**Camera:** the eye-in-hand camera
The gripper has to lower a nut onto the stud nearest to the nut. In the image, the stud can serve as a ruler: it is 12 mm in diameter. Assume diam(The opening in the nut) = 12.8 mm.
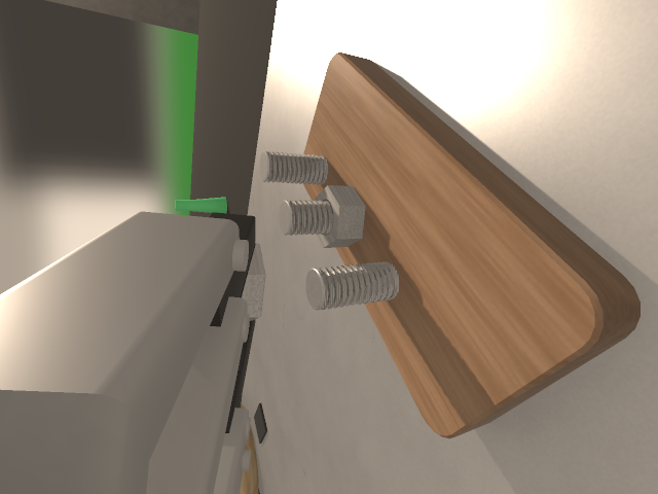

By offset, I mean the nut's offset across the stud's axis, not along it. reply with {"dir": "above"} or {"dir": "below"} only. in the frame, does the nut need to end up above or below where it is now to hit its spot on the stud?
{"dir": "below"}

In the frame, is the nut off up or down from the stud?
up

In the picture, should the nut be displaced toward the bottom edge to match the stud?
Yes

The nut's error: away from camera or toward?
Away from the camera.

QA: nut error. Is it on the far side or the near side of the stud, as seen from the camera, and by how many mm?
Far side, 5.9 mm

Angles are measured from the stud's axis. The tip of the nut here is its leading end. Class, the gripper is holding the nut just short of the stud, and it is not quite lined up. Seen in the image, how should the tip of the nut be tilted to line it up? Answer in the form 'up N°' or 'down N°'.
up 6°

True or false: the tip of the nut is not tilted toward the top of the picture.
True

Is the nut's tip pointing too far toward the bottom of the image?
Yes
